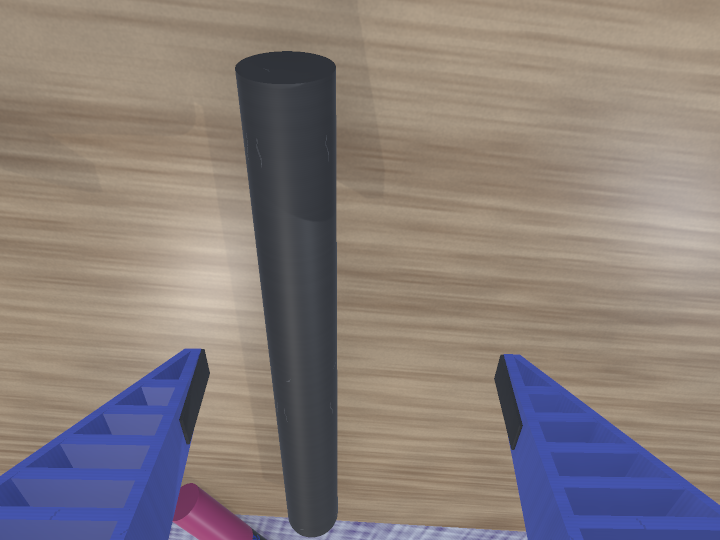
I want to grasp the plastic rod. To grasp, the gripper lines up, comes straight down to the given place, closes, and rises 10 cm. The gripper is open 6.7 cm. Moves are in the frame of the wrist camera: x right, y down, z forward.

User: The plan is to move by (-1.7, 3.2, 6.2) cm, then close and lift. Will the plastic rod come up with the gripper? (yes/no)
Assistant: yes

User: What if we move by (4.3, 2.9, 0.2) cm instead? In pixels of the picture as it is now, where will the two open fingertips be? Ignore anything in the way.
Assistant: (394, 485) and (678, 489)

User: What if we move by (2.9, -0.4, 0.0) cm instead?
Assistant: (331, 344) and (620, 349)

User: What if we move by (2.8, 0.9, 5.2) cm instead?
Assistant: (339, 361) and (542, 365)

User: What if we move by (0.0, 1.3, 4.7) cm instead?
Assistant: (249, 376) and (459, 380)
